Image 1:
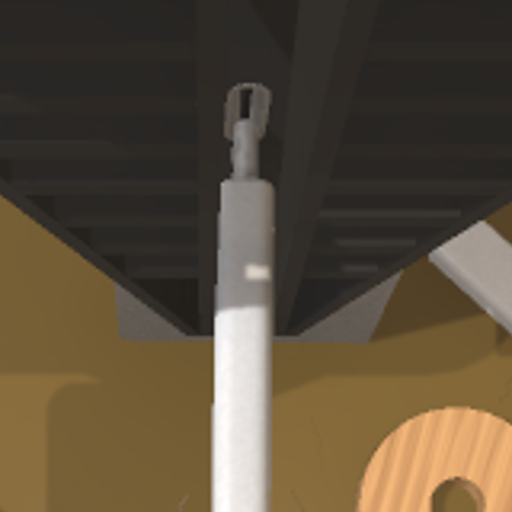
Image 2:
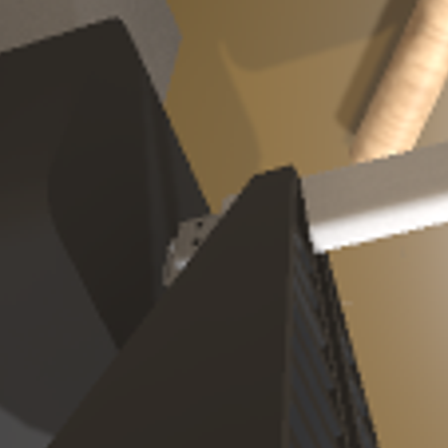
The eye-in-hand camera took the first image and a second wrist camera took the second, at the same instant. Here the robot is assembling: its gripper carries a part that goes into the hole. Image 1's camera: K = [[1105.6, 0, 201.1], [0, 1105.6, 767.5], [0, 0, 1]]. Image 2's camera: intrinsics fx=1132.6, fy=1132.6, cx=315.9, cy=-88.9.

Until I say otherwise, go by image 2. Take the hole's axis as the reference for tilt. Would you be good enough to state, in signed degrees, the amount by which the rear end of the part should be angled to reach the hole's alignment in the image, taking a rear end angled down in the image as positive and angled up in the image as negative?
-2°
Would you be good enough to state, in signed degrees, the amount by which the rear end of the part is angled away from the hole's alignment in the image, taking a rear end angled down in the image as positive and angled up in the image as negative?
+2°
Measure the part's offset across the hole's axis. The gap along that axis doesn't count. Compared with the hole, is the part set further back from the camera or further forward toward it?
Further back
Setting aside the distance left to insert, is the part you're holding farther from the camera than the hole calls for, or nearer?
Farther
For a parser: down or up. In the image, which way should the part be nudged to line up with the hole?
down
